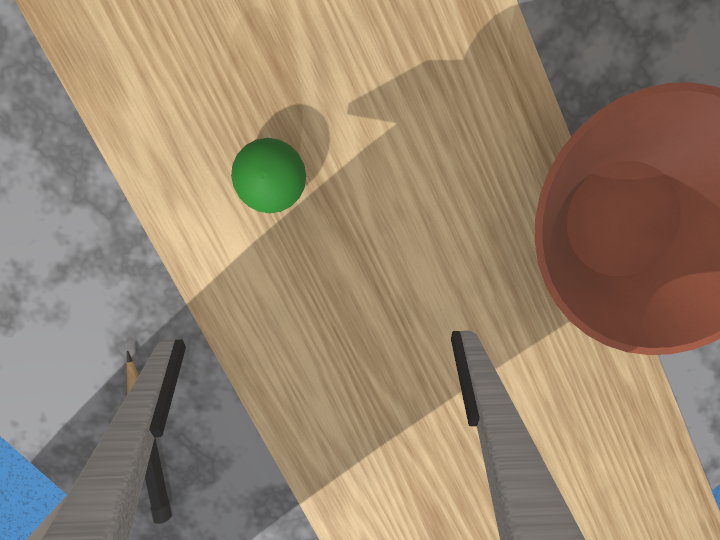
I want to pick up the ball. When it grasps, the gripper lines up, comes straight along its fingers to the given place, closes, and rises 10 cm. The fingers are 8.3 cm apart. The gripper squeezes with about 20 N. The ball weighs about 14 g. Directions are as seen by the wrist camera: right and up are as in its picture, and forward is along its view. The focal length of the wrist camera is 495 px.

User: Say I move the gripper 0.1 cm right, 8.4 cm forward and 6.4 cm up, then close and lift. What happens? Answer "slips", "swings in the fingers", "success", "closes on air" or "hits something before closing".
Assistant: hits something before closing
